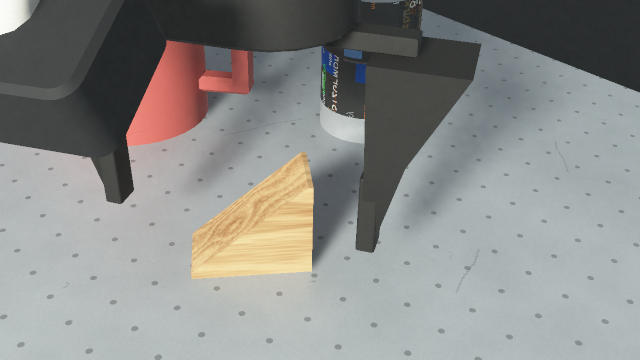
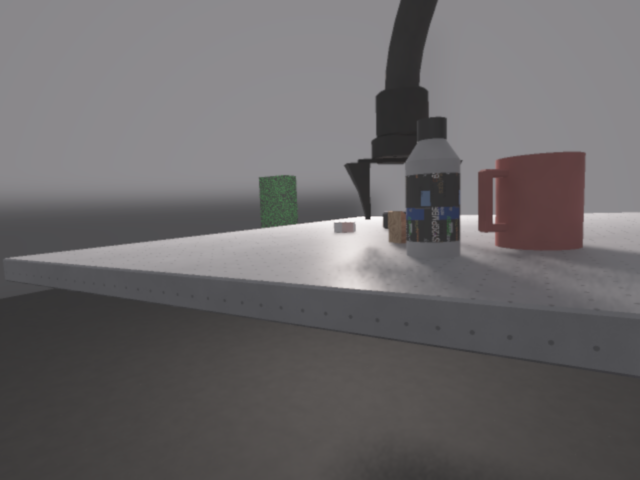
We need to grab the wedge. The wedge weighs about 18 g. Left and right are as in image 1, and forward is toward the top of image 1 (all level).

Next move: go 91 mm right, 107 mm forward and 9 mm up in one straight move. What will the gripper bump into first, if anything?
The bottle
